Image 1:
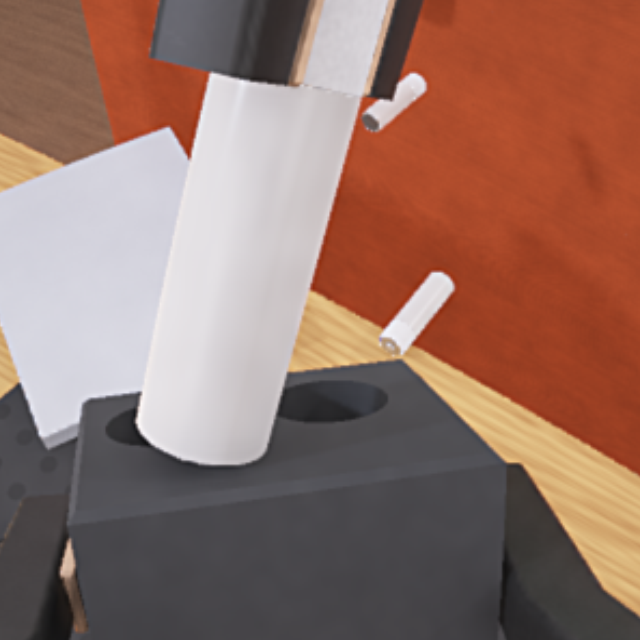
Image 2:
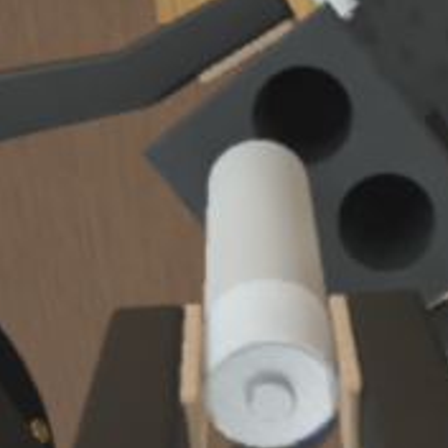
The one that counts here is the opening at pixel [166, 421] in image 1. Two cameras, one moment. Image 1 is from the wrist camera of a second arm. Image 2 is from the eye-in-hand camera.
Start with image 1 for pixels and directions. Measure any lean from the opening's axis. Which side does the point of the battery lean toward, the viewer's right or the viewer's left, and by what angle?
The viewer's left, 17°
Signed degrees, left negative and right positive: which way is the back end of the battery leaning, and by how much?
+17°
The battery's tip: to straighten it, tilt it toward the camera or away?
Toward, by 7°.
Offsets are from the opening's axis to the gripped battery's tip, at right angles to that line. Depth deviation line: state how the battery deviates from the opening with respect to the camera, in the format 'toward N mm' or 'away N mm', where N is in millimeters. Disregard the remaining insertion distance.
toward 11.0 mm
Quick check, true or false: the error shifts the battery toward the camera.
True
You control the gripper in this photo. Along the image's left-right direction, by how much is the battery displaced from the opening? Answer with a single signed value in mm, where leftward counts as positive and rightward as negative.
-3.9 mm
